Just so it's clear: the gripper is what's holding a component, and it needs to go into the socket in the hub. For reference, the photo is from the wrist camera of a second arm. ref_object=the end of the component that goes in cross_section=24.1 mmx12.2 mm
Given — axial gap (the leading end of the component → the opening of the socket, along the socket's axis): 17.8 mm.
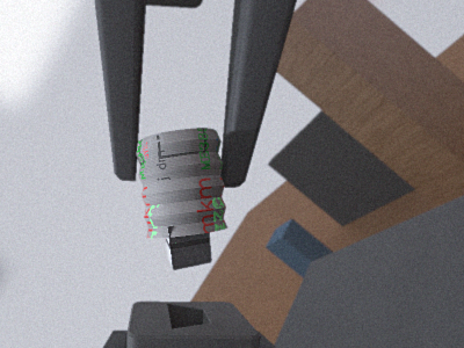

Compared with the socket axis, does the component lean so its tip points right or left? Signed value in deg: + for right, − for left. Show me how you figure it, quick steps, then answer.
Tip at [188, 261]
30 mm back along its center line: [178, 164]
If it were straight, that would be at [191, 163]
The difference has a component of 12.7 px left
At about 3.31 px/mm, that's 12.7 / 3.31 = 3.8 mm
Its tail end leans asin(3.8 / 30) = 7° that way, so its tip points right
Answer: 7
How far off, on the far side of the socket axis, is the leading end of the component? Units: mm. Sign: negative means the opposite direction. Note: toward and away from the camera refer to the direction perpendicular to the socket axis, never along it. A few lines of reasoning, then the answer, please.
Tip at [188, 261], socket at [188, 314]
Gap along the axis ≈ 17.8 mm
Pushed straight in, it lands at [187, 314]
Its miss has a component of 0.2 px away from the camera
Scale that way ≈ 1.0 px/mm
Offset = 0.2 / 1.0 = 0.2 mm
Answer: 0.2
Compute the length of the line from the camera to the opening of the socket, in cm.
10.3 cm
